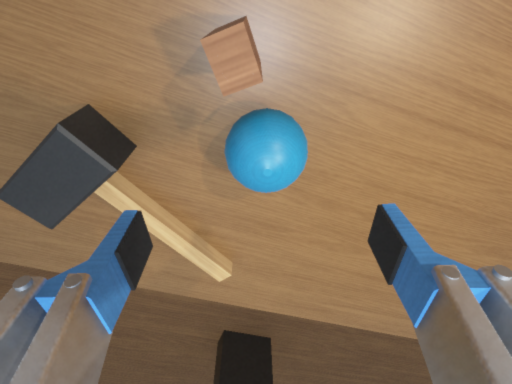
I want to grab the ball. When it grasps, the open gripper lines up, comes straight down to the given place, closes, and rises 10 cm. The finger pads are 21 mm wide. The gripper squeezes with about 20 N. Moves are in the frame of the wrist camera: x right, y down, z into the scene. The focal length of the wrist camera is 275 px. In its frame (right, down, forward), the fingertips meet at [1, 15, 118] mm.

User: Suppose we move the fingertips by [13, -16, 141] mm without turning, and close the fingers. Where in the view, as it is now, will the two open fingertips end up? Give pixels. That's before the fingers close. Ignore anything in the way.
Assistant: [220, 192] and [322, 189]

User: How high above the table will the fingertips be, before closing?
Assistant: 48 mm

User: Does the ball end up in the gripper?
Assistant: No.

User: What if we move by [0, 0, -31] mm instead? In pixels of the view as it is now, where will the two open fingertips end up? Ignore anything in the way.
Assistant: [110, 241] and [412, 234]

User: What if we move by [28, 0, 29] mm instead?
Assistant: [221, 221] and [402, 217]
